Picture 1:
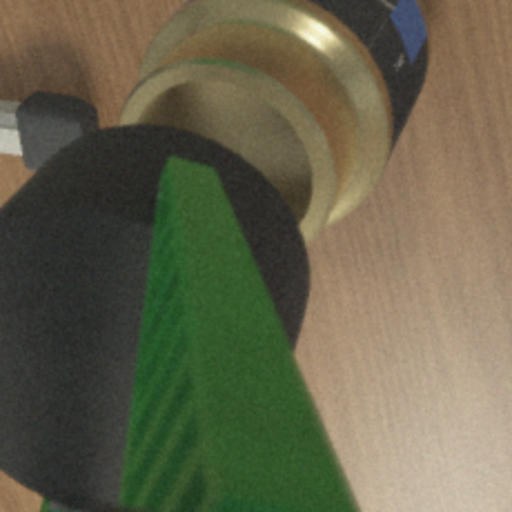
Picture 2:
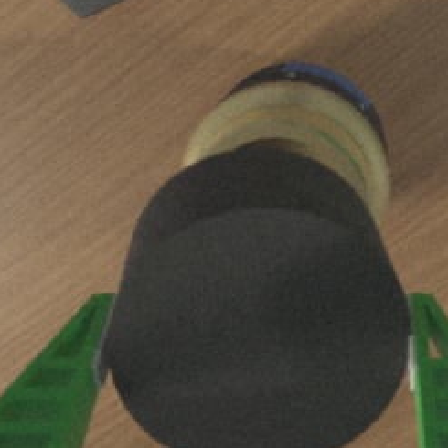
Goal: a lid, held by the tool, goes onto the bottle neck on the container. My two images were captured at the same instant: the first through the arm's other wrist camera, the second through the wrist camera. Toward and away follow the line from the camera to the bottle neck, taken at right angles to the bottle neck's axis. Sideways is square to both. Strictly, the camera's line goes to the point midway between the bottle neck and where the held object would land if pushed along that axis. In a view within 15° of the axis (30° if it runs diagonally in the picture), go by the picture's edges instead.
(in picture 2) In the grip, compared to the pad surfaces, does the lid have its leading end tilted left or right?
left
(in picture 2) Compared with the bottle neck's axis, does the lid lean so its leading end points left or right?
left
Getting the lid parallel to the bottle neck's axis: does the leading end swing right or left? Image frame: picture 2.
right
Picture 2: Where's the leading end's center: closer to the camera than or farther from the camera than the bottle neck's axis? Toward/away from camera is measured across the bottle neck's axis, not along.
farther
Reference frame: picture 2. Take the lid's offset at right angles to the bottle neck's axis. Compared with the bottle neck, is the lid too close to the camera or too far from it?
Too far
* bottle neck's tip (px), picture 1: (219, 169)
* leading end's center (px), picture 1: (159, 266)
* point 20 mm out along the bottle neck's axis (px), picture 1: (173, 230)
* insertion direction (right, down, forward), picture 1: [0.35, -0.48, 0.81]
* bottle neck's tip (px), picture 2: (277, 213)
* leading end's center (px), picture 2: (257, 266)
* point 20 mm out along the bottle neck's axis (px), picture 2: (266, 244)
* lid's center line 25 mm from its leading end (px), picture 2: (262, 337)
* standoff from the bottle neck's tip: 27.9 mm
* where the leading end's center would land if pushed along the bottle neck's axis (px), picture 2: (273, 219)
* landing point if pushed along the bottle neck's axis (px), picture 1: (225, 177)
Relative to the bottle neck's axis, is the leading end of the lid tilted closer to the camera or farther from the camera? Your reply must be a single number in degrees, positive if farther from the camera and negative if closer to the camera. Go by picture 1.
9.4
